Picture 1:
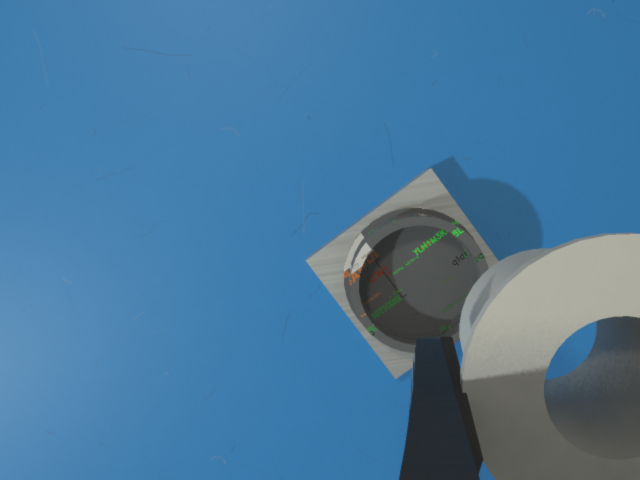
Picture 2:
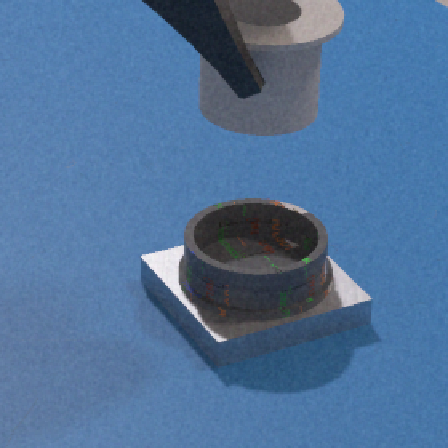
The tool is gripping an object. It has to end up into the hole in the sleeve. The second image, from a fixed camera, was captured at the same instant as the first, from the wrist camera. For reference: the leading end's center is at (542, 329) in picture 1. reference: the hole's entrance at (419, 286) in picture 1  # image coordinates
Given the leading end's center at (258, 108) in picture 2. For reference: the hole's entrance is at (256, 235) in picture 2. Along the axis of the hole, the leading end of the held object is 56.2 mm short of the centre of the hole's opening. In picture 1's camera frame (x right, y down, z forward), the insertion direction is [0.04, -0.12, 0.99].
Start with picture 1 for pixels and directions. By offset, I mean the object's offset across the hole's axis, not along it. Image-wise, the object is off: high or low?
High
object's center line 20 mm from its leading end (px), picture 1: (584, 361)
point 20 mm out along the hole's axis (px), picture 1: (430, 300)
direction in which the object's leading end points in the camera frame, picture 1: [0.07, -0.11, 0.99]
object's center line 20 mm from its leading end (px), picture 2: (261, 47)
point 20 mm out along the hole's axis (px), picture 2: (257, 181)
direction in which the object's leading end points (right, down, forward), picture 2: [-0.14, 0.82, 0.56]
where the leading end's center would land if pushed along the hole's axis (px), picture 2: (256, 265)
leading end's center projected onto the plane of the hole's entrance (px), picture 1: (474, 277)
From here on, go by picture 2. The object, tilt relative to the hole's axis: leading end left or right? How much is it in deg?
1 degree left
